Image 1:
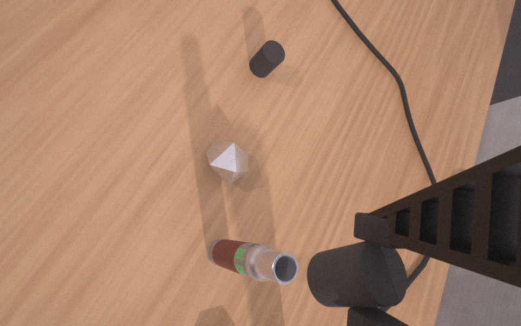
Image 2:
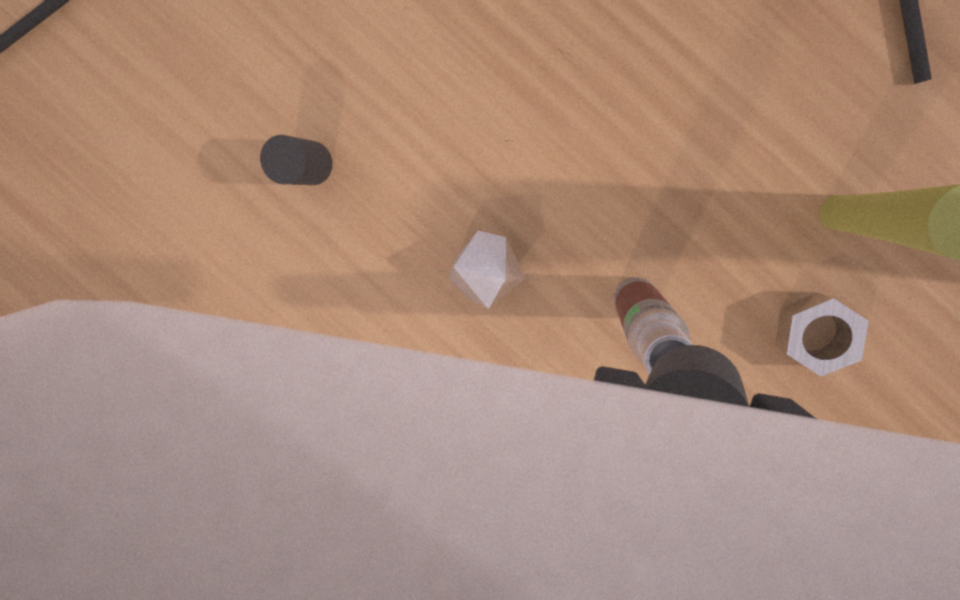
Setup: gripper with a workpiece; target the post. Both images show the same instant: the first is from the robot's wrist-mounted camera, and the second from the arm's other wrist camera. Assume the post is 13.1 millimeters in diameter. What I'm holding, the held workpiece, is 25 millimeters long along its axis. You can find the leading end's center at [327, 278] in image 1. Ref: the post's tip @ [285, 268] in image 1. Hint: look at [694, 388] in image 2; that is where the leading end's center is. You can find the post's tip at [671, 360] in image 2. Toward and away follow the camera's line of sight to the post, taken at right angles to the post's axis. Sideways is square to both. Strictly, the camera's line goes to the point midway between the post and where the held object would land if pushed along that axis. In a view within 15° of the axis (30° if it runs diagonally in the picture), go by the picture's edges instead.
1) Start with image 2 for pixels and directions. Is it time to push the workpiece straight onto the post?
No. Tilt the workpiece's rear end 8 degrees to the right and 11 degrees further from the camera, pivoting on its leading end. Move the workpiece 1.2 mm to the left and 1.2 mm further from the camera. Then guide it straight on.
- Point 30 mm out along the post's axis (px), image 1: [330, 280]
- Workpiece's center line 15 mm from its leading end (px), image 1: [358, 274]
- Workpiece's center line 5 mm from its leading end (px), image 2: [693, 394]
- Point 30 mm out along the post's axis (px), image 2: [695, 402]
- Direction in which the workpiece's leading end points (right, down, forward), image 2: [0.37, -0.09, 0.93]
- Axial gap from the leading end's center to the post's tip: 26.2 mm
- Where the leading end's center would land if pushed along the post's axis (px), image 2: [673, 354]
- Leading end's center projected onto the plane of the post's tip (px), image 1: [289, 268]
